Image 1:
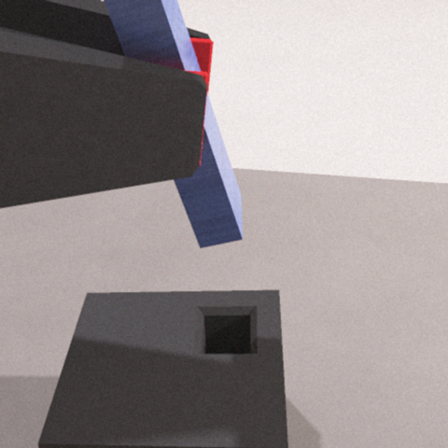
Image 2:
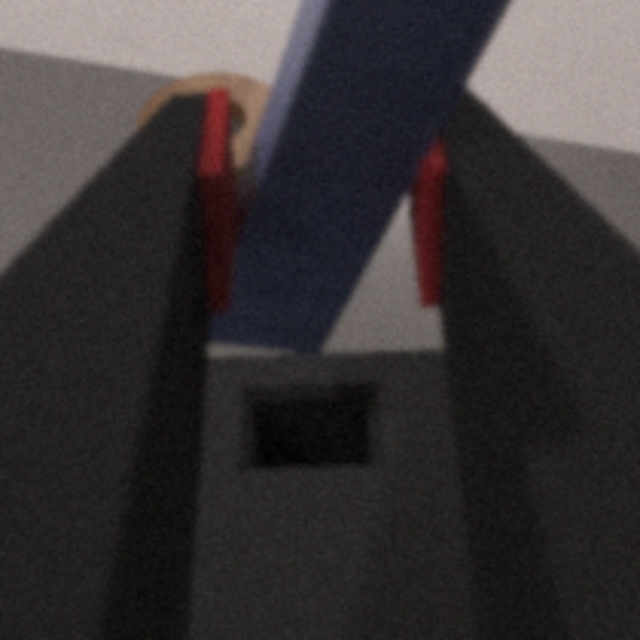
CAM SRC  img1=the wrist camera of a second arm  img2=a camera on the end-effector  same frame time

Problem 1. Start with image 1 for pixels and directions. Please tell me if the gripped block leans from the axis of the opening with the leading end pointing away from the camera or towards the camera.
away

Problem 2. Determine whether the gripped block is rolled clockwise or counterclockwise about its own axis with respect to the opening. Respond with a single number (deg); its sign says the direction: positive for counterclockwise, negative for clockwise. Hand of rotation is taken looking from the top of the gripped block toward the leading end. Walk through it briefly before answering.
Across its leading end, its midline runs from (205, 227) to (238, 220)
Matched to the opening, that would run from (205, 227) to (238, 220)
So it's rolled about 0°
Final answer: 0

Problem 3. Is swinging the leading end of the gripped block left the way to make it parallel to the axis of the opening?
yes

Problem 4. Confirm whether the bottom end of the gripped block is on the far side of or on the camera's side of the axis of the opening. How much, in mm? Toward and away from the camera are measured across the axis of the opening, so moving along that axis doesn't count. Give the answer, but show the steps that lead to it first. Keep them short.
Image 1: leading end at (222, 223), opening at (226, 329)
Image 2: leading end at (261, 318), opening at (311, 426)
Let g be the gap along the axis, d the offset away from image 1's camera, and s the offset to the right in image 1
s ≈ 0.1 mm
In image 1 it looks 22.4 mm out along the axis: 0.84 g + 0.55 d = 22.4
In image 2 it looks -5.5 mm across the axis (right is positive): -1.0 d - 0.01 s = -5.5
Solving: g = 23.1 mm, d = 5.5 mm
Final answer: far side, 5.5 mm

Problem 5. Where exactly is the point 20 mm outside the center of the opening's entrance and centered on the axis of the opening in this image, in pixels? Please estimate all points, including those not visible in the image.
(222, 248)

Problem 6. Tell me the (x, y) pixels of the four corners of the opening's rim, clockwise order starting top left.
(203, 310), (250, 309), (250, 349), (200, 350)

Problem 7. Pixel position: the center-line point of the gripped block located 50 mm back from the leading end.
(147, 15)

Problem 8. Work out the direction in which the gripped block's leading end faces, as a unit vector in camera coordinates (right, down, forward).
[0.35, 0.69, 0.63]

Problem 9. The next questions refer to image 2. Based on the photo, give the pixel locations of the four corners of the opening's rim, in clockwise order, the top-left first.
(253, 394), (368, 391), (372, 459), (250, 463)

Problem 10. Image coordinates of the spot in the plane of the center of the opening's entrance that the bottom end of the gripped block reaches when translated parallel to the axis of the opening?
(270, 428)

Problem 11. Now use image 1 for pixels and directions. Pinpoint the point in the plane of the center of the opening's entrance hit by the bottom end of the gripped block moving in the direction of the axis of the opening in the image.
(225, 315)
